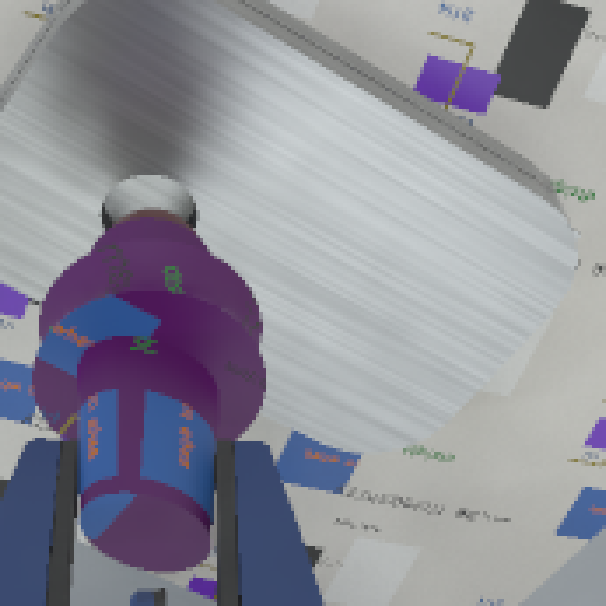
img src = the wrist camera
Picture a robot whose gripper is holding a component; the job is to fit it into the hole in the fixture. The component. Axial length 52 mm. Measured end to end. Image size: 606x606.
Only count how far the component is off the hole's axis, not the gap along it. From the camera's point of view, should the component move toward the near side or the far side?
Toward the far side.
